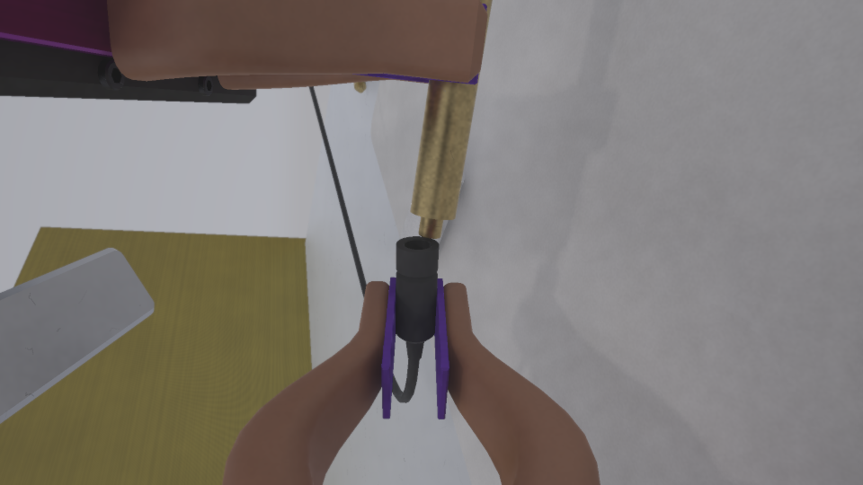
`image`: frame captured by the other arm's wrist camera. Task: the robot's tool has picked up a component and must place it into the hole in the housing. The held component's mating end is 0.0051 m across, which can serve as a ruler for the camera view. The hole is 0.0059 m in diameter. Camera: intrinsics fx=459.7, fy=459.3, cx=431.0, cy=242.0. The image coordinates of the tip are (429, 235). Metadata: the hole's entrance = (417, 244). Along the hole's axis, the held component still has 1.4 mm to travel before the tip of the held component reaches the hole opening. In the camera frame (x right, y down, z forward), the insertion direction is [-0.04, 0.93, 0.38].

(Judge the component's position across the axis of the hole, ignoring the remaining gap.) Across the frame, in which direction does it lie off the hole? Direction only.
right

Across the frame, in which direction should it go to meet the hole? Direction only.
left

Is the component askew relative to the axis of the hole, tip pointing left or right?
Left

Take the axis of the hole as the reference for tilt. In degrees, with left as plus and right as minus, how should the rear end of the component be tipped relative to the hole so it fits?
+7°

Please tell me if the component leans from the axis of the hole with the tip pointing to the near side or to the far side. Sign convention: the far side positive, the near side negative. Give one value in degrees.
-8

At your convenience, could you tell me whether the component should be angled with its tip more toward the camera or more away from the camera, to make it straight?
Away

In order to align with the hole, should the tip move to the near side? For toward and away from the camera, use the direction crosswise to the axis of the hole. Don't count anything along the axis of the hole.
Yes

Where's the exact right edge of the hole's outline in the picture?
(430, 244)

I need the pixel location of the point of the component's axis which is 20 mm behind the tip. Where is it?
(443, 145)

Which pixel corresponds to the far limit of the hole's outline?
(417, 239)

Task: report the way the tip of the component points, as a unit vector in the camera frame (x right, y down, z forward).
[-0.15, 0.96, 0.25]

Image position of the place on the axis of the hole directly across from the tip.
(417, 238)

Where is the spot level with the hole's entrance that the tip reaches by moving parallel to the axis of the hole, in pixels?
(429, 241)
